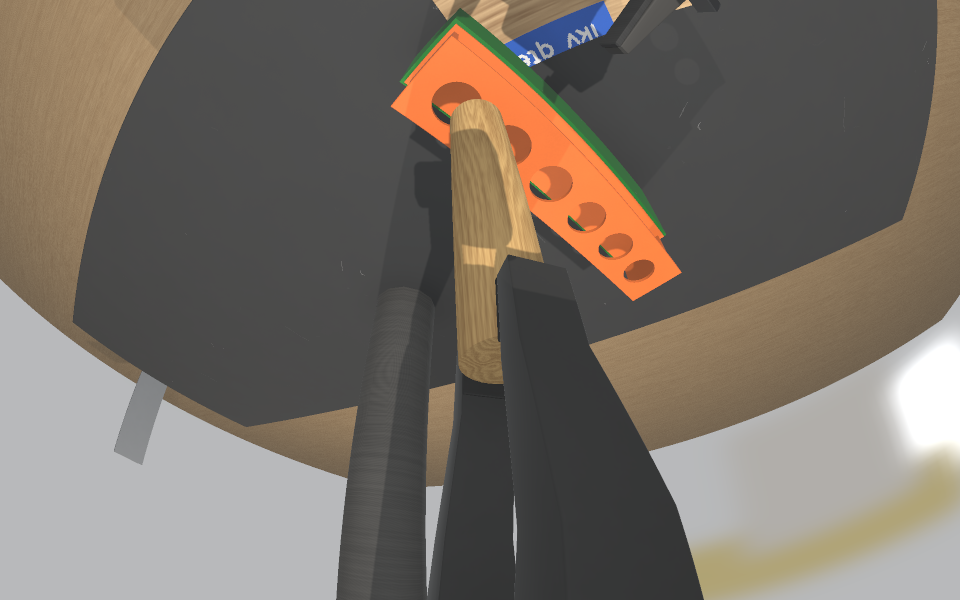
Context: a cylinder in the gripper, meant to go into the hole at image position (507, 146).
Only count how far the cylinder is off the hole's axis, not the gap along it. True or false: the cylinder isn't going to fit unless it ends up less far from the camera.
False
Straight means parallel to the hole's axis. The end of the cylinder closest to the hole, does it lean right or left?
It leans left.
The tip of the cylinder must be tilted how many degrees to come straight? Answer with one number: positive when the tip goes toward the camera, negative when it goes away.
-2°
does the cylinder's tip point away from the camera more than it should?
no
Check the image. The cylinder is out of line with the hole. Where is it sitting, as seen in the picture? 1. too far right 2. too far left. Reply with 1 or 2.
2
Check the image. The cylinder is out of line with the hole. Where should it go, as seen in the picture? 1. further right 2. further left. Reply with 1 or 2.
1
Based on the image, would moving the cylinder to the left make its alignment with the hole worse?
Yes
